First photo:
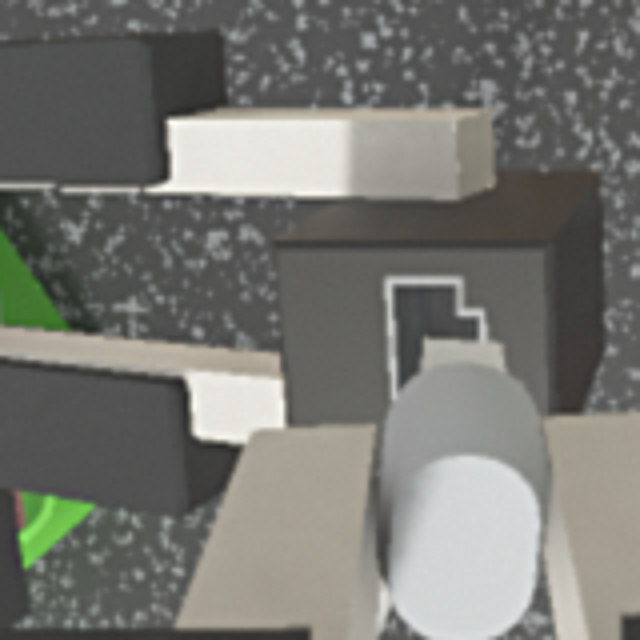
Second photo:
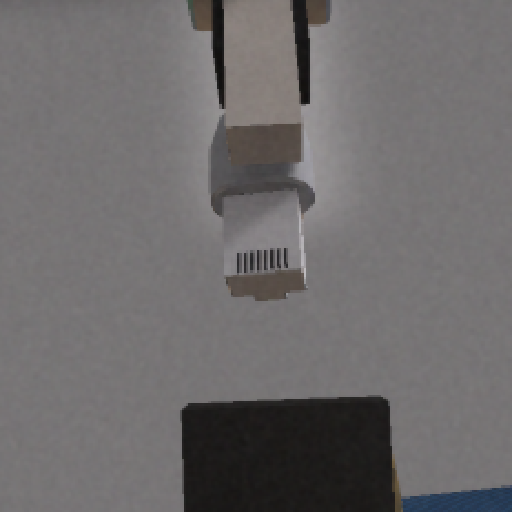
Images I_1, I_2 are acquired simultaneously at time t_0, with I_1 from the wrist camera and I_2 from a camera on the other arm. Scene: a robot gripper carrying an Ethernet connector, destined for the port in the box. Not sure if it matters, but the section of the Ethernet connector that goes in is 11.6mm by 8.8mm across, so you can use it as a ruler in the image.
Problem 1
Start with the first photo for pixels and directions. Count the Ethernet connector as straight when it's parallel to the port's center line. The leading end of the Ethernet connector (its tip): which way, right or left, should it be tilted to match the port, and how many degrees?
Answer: Right, 12°
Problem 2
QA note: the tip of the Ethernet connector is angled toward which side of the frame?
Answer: Left
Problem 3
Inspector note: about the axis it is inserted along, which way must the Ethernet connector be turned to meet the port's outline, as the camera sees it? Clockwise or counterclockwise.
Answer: counterclockwise
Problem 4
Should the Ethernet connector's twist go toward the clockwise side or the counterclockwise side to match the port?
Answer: counterclockwise
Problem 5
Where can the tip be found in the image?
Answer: (458, 404)
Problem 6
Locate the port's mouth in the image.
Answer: (426, 339)
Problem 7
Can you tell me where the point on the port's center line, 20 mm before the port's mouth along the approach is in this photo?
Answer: (376, 398)
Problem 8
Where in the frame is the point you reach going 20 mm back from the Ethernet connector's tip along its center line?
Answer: (461, 486)
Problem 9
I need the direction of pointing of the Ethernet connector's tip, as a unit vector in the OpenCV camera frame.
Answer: [0.06, -0.20, 0.98]
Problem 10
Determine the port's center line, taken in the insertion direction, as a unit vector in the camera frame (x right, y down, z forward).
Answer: [0.27, -0.20, 0.94]
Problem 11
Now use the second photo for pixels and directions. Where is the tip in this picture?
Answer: (266, 284)
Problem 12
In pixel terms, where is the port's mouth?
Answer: (270, 417)
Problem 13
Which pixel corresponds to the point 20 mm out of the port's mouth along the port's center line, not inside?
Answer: (264, 276)
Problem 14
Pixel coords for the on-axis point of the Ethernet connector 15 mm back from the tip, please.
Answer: (262, 203)
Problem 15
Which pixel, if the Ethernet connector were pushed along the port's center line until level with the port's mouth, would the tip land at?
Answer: (272, 424)
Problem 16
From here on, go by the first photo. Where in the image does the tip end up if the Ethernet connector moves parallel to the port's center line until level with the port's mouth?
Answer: (500, 340)
